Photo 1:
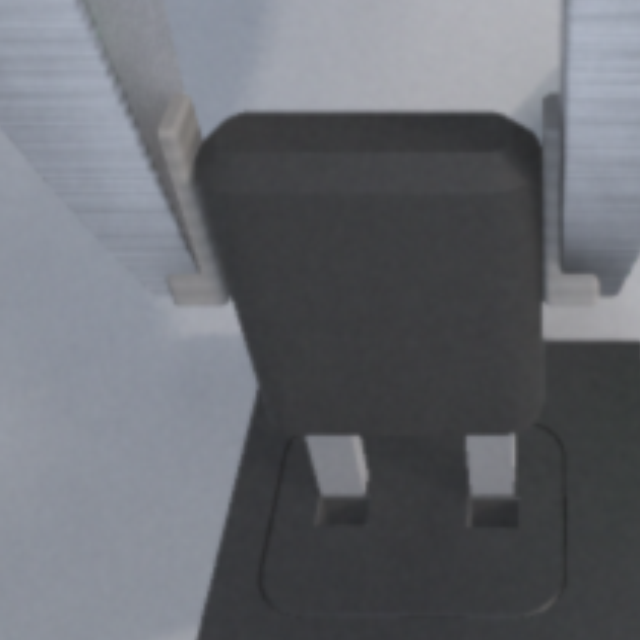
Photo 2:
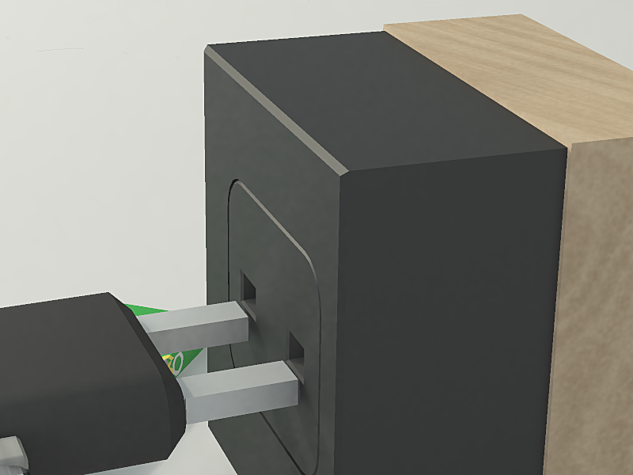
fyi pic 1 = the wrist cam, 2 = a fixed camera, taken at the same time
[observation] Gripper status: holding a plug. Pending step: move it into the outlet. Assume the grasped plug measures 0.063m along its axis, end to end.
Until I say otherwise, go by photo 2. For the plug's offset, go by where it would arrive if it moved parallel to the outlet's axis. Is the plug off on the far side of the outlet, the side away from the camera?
Yes

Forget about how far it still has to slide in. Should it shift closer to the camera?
Yes

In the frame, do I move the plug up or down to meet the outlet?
up
